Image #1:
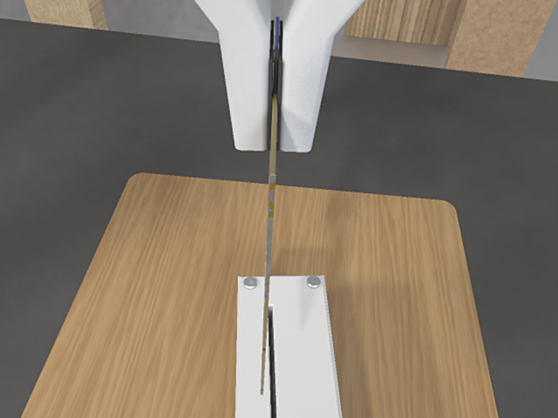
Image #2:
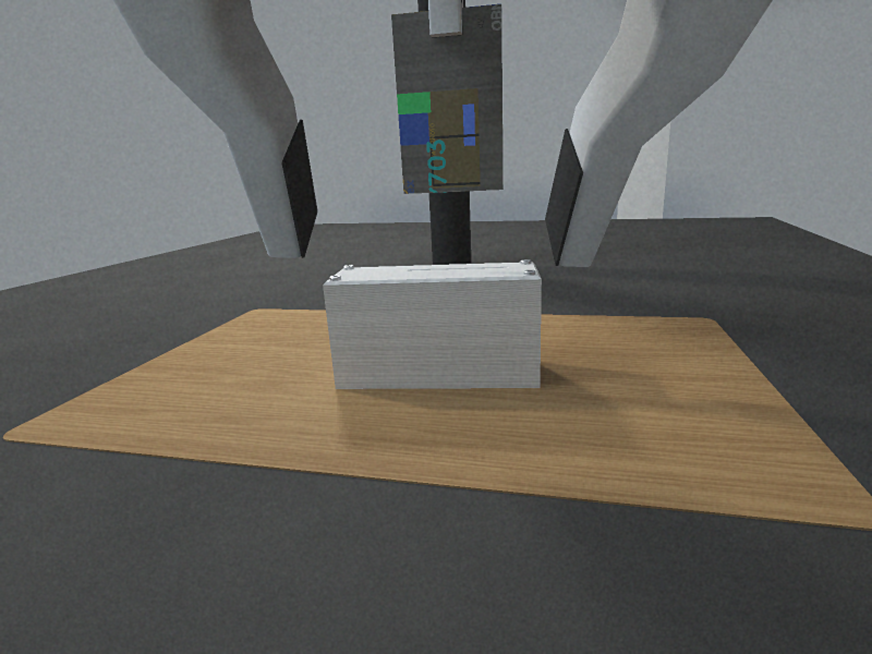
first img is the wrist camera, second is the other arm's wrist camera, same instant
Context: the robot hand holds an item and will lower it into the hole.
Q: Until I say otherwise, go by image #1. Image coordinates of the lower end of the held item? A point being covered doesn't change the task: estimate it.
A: (264, 312)

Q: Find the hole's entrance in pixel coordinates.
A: (272, 366)

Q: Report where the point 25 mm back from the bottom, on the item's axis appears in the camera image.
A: (266, 267)

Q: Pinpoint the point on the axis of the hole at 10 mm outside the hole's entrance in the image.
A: (272, 354)

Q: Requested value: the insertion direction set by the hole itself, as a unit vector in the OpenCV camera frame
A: [-0.03, 0.68, 0.73]

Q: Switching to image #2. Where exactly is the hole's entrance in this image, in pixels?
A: (457, 268)

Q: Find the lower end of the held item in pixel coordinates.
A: (452, 191)

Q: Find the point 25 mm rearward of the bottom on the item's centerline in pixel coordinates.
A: (450, 142)

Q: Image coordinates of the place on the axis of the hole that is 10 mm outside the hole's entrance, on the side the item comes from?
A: (456, 250)

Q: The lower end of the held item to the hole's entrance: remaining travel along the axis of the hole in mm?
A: 41.4 mm

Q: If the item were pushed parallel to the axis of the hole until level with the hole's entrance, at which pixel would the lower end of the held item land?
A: (455, 267)

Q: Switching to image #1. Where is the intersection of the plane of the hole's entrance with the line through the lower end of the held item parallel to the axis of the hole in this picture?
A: (263, 369)

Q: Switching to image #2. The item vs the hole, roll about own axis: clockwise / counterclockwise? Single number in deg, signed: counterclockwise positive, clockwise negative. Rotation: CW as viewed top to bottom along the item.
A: -3.0

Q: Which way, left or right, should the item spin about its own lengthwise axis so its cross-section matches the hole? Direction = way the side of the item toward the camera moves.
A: Right

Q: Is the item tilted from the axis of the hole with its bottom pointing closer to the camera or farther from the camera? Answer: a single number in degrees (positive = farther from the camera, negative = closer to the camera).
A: +0.9

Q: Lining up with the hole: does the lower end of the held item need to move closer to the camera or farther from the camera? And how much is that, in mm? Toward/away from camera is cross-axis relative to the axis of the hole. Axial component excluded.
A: 3.4 mm closer
